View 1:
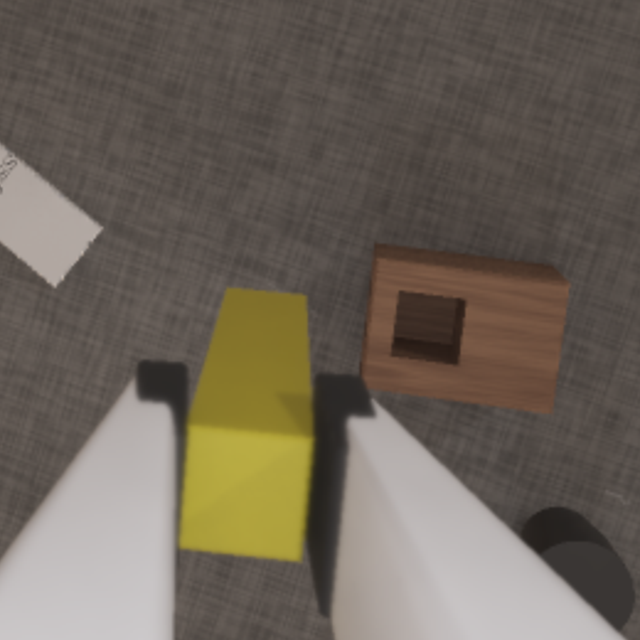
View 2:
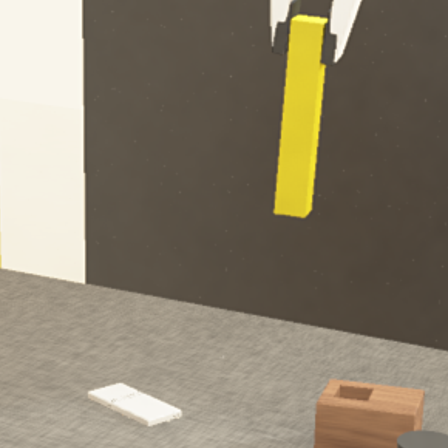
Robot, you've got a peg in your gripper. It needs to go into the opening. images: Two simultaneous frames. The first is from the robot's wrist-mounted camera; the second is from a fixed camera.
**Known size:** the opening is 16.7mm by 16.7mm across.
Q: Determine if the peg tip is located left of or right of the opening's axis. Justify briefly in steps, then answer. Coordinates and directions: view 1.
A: Leading end at (262, 329), opening at (428, 327)
Gap along the axis ≈ 82.6 mm
Pushed straight in, it lands at (287, 262)
Its miss has a component of 141.2 px left
Scale that way ≈ 4.06 px/mm
Offset = 141.2 / 4.06 = 34.8 mm
Final answer: left

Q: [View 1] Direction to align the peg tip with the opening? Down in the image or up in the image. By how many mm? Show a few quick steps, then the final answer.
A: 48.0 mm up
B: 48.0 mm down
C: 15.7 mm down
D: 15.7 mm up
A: Leading end at (262, 329), opening at (428, 327)
Gap along the axis ≈ 82.6 mm
Pushed straight in, it lands at (287, 262)
Its miss has a component of 62.7 px up in the image
Scale that way ≈ 3.99 px/mm
Offset = 62.7 / 3.99 = 15.7 mm
Final answer: C

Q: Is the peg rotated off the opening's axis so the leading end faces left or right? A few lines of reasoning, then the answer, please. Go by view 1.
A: Leading end at (262, 329)
50 mm back along its center line: (254, 402)
If it were straight, that would be at (237, 399)
The difference has a component of 17.2 px right
At about 6.82 px/mm, that's 17.2 / 6.82 = 2.5 mm
Its rear end leans asin(2.5 / 50) = 3° that way, so its leading end points left
Final answer: left
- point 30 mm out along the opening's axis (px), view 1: (435, 355)
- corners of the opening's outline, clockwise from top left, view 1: (398, 290), (467, 299), (458, 365), (390, 356)
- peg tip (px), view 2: (292, 212)
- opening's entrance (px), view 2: (353, 392)
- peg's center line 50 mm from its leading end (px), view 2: (302, 106)
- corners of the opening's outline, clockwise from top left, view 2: (340, 384), (373, 388), (367, 401), (333, 396)
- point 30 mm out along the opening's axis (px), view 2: (357, 333)
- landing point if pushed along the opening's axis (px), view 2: (285, 375)

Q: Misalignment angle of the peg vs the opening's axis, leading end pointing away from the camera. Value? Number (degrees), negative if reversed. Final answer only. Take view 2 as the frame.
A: +1

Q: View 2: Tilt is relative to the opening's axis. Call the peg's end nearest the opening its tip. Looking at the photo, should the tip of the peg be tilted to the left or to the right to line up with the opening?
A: To the right.

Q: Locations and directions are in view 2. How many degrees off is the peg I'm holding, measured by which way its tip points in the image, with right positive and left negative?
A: -3°
